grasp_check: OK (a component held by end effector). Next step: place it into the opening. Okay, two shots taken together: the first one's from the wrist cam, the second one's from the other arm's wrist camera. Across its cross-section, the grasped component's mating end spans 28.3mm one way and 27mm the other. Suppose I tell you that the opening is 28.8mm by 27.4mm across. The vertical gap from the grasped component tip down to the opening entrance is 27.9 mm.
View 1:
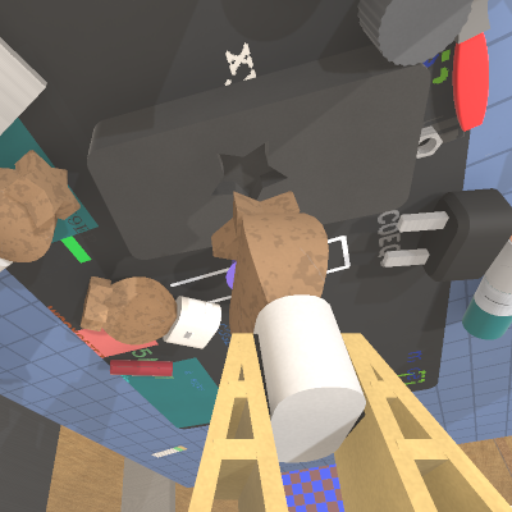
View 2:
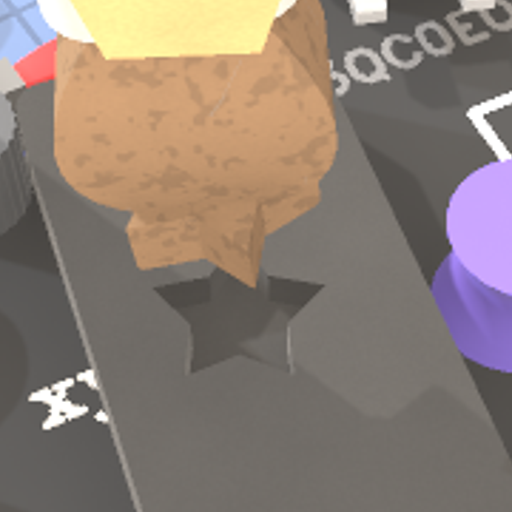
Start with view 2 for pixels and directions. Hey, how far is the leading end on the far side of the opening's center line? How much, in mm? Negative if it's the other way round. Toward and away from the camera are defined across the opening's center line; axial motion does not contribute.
-1
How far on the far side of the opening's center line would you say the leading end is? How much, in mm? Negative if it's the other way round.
-1
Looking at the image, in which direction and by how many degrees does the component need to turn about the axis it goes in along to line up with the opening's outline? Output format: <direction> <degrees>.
counterclockwise 16
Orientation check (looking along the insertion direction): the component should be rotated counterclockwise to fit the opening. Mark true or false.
True
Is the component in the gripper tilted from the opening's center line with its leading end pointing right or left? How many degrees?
Right, 5 deg
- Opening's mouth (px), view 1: [247, 176]
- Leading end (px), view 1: [256, 222]
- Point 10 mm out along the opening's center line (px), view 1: [250, 193]
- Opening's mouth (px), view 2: [238, 310]
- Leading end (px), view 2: [220, 215]
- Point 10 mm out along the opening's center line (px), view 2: [237, 277]
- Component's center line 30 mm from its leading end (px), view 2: [192, 80]
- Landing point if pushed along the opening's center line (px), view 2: [226, 314]
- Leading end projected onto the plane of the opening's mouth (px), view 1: [246, 171]
